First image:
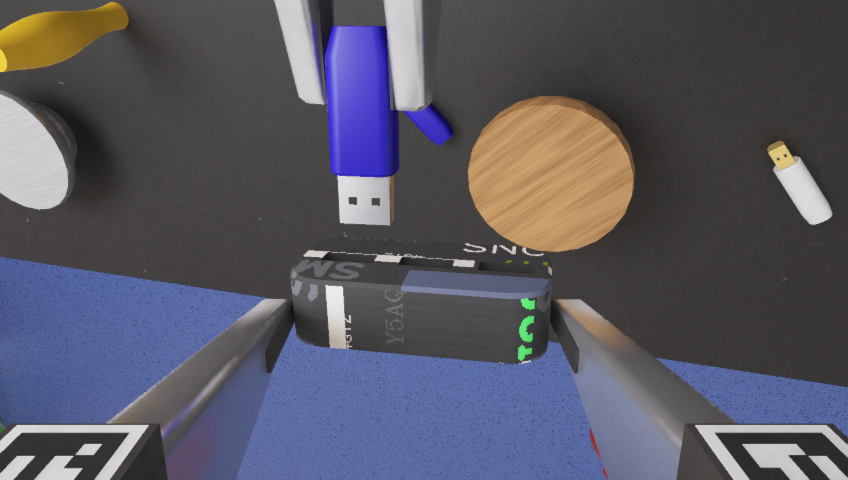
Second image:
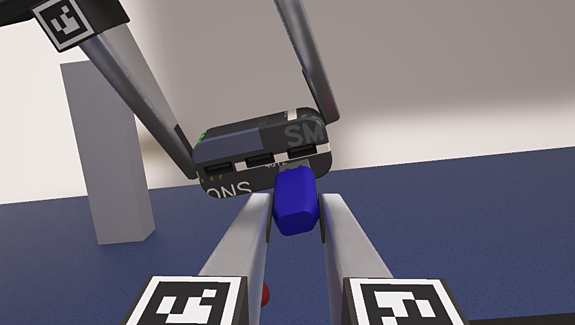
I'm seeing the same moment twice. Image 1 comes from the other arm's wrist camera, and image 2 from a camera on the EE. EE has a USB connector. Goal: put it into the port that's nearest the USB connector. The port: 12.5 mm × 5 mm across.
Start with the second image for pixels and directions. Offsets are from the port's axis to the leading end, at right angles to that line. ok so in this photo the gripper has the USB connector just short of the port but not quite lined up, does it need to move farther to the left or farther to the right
farther to the right

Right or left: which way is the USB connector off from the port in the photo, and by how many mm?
Left, 3 mm

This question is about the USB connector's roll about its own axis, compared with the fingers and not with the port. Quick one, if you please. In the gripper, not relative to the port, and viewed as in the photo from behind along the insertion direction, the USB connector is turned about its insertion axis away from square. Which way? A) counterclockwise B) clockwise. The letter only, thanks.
A

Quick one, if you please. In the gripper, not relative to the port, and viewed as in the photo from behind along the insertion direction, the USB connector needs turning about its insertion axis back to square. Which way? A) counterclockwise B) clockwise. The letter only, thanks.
B

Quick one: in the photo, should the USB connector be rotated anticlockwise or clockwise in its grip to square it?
It should be rotated clockwise in its grip.

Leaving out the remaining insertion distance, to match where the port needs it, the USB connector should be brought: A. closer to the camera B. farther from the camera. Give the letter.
A
